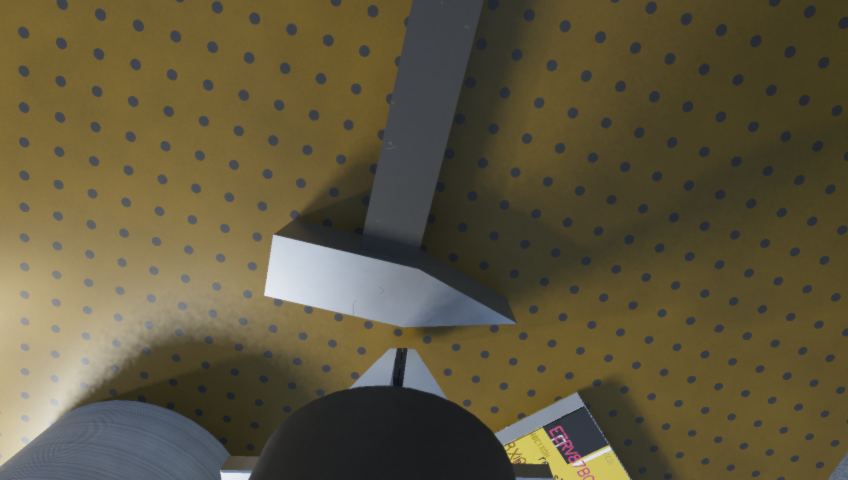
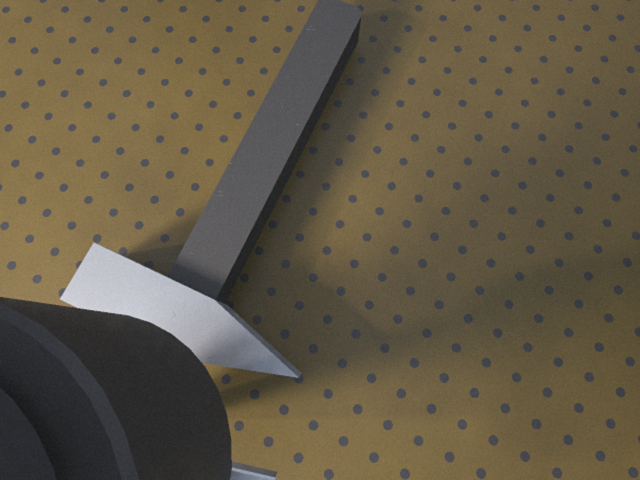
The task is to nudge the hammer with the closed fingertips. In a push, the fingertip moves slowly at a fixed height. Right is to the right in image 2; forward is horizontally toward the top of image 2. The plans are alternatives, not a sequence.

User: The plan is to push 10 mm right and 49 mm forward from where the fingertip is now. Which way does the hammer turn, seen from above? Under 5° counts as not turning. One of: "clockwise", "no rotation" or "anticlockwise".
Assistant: anticlockwise

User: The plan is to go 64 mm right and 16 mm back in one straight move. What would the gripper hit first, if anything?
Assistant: Nothing

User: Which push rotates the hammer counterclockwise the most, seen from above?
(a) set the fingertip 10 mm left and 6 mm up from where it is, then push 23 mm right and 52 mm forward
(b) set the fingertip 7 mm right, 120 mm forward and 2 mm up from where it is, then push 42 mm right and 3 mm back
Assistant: (a)

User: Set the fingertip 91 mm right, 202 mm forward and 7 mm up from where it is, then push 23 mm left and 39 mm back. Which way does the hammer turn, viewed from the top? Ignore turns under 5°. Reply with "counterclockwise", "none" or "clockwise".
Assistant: none

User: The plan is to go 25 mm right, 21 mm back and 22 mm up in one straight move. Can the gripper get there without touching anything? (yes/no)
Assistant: yes

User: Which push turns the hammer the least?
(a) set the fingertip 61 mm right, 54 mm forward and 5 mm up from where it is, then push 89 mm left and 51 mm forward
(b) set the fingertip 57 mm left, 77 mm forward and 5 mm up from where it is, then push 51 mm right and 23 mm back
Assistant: (b)

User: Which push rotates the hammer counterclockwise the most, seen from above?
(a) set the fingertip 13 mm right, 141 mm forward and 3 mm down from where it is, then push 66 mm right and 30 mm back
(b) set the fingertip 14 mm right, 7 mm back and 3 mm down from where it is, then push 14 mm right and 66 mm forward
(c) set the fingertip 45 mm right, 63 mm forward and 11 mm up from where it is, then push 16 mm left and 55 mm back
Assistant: (b)

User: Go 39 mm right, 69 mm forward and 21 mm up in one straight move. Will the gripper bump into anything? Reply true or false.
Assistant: true
